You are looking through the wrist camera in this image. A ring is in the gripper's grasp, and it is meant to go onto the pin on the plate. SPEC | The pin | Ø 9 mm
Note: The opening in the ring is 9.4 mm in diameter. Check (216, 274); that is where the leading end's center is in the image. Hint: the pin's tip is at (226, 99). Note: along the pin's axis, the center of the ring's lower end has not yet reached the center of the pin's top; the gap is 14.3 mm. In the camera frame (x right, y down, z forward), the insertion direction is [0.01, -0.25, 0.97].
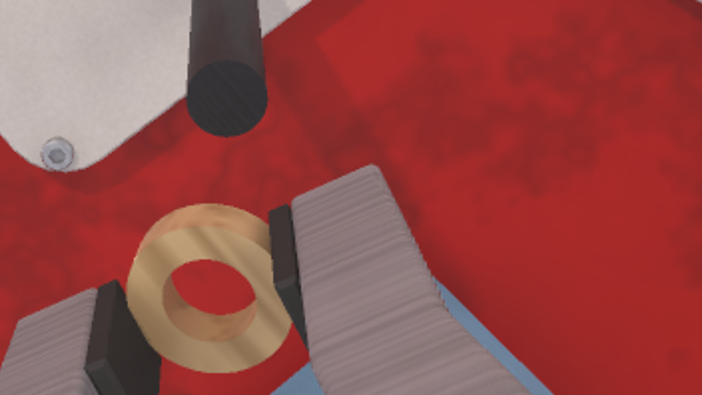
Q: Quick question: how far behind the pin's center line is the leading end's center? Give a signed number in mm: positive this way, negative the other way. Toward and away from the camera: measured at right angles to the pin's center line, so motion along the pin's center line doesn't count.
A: 13.4
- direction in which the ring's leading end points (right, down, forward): [0.16, -0.31, 0.94]
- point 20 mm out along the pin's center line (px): (228, 175)
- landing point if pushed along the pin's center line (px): (216, 211)
